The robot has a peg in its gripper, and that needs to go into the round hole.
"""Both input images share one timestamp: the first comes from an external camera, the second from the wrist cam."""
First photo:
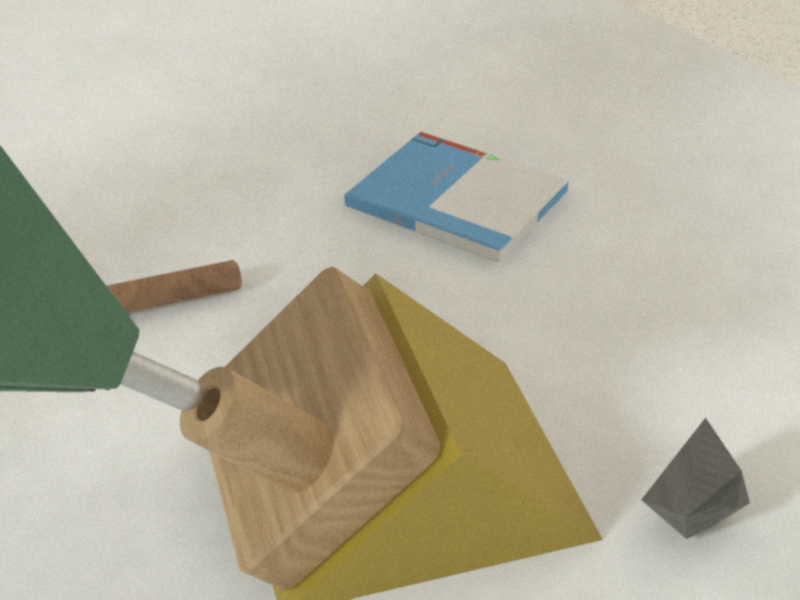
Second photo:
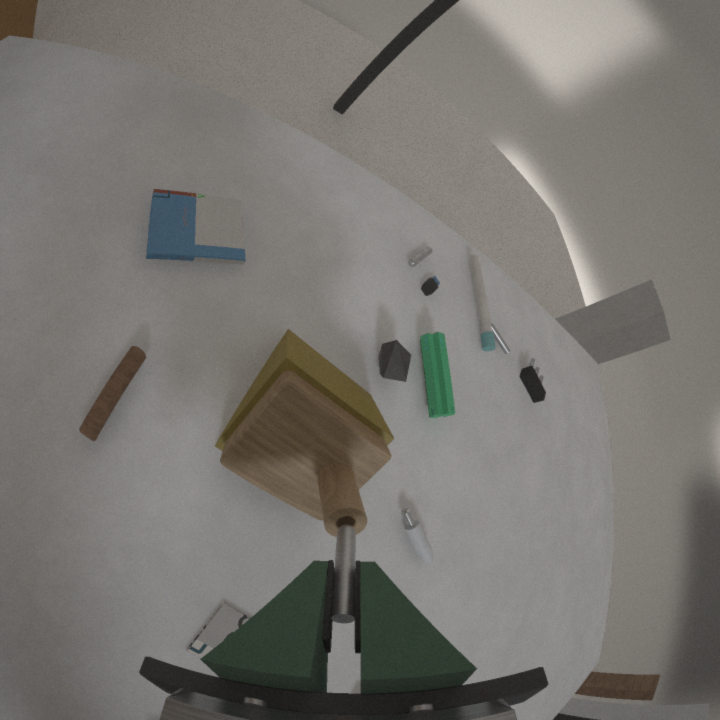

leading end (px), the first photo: (200, 400)
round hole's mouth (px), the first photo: (206, 403)
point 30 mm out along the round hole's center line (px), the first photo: (77, 334)
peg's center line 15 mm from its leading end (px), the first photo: (129, 369)
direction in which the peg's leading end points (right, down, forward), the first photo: [0.78, 0.41, 0.47]
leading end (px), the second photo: (346, 526)
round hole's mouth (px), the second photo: (345, 523)
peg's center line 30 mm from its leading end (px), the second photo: (343, 600)
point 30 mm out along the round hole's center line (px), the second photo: (362, 593)
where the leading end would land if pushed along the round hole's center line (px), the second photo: (345, 523)
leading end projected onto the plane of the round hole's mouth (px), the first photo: (206, 403)

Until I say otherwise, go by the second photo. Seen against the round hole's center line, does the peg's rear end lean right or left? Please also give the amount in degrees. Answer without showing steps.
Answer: left, 11 degrees

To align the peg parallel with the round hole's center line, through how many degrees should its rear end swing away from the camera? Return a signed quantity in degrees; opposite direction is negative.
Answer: 0

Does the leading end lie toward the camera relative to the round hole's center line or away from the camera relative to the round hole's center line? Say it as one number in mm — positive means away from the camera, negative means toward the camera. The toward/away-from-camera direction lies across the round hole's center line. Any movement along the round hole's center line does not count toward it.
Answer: 0
